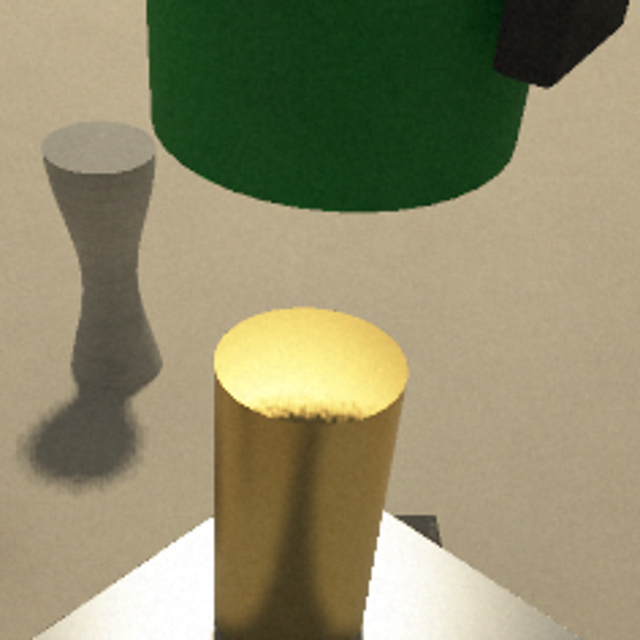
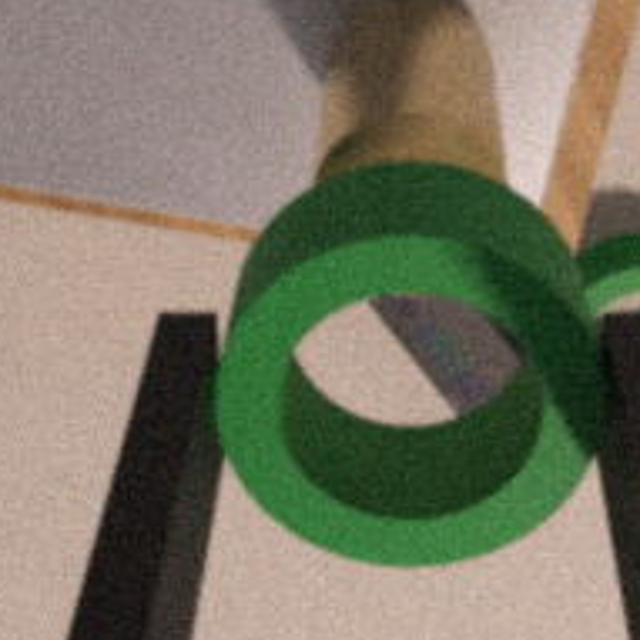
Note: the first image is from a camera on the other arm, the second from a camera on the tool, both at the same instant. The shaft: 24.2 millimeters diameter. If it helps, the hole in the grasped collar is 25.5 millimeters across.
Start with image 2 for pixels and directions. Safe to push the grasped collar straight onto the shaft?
Yes. It's lined up and straight, so slide it straight on.
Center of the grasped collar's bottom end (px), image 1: (333, 122)
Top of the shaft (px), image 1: (311, 362)
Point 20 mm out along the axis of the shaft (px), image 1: (325, 207)
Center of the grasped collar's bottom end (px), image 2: (410, 322)
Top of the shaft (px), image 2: (410, 206)
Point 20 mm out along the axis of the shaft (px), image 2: (410, 282)
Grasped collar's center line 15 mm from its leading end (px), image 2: (410, 396)
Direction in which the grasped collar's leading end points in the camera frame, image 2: [0.00, -0.46, 0.89]
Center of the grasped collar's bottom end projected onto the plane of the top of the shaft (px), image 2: (410, 207)
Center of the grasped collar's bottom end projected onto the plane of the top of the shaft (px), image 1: (311, 362)
